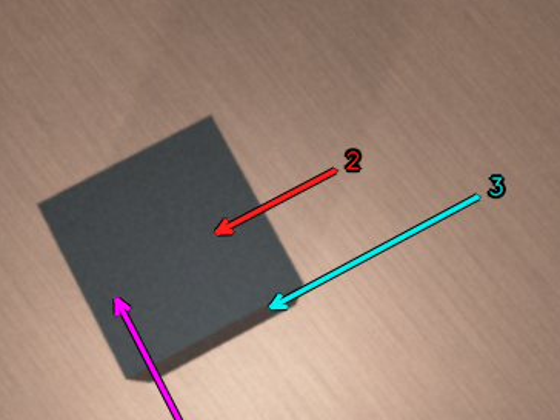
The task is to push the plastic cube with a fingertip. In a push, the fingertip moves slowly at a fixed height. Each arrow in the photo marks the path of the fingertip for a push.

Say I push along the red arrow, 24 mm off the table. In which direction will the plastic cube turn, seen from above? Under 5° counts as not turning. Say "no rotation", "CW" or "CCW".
no rotation
